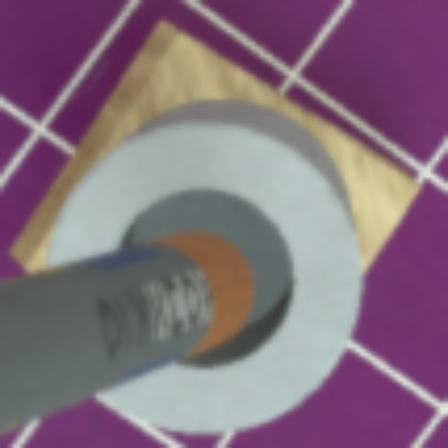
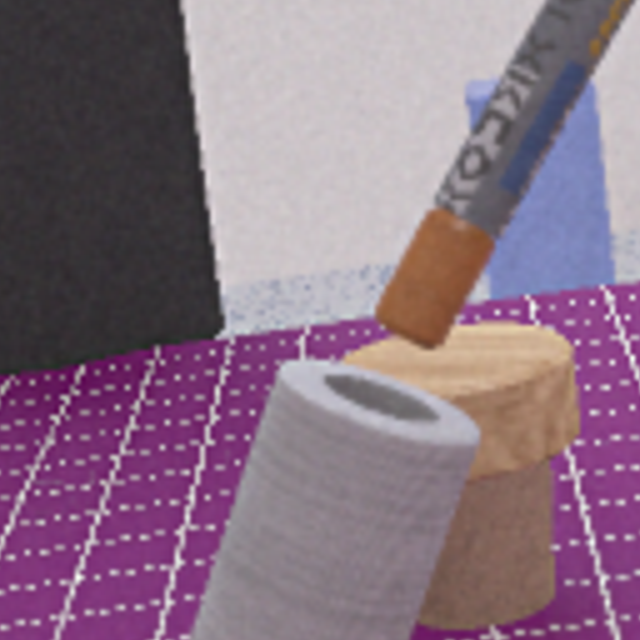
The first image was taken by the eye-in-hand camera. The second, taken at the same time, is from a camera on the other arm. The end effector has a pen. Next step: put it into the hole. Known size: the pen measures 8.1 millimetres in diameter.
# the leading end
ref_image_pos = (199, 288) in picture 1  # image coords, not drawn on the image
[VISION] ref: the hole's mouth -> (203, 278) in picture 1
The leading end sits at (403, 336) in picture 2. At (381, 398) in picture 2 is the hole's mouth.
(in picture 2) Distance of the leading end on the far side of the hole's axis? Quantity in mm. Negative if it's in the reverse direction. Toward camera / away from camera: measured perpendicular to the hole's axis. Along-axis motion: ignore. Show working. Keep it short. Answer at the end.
Leading end at (403, 336), hole at (381, 398)
Gap along the axis ≈ 6.9 mm
Pushed straight in, it lands at (381, 398)
Its miss has a component of 0.2 px away from the camera
Scale that way ≈ 2.26 px/mm
Offset = 0.2 / 2.26 = 0.1 mm
Answer: +0.1
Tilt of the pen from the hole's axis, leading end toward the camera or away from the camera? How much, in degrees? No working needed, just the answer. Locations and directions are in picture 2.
7° toward
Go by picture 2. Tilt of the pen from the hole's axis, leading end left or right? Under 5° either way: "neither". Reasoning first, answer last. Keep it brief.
Leading end at (403, 336)
30 mm back along its center line: (544, 80)
If it were straight, that would be at (504, 62)
The difference has a component of 43.8 px right
At about 9.8 px/mm, that's 43.8 / 9.8 = 4.5 mm
Its back end leans asin(4.5 / 30) = 9° that way, so its leading end points left
Answer: Left
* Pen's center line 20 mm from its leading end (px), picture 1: (128, 312)
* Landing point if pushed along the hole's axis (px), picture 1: (202, 279)
